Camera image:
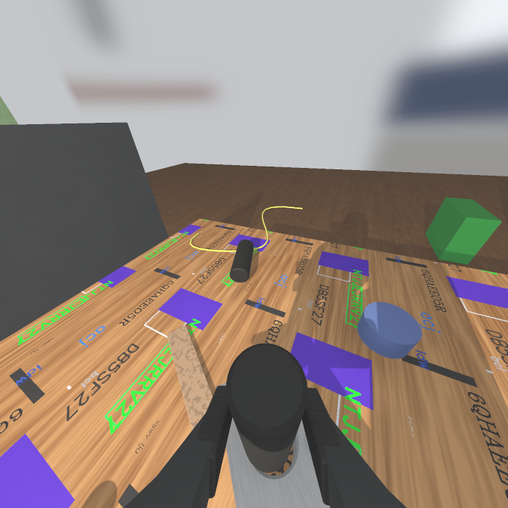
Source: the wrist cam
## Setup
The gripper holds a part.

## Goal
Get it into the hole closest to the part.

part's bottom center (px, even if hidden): (267, 436)
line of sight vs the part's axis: 10°
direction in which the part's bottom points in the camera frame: [0.04, 0.82, 0.58]
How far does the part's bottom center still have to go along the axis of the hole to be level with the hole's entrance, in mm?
Hard to tell when looking along the axis: probably 0 to 9 mm. A look from the side would help.
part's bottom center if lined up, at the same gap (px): (272, 437)
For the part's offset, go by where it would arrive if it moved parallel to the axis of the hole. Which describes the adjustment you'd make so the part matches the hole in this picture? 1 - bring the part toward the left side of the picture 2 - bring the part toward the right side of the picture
2
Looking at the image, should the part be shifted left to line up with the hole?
No
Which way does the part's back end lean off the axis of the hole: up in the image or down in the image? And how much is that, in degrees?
0°
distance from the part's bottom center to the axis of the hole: 3.2 mm
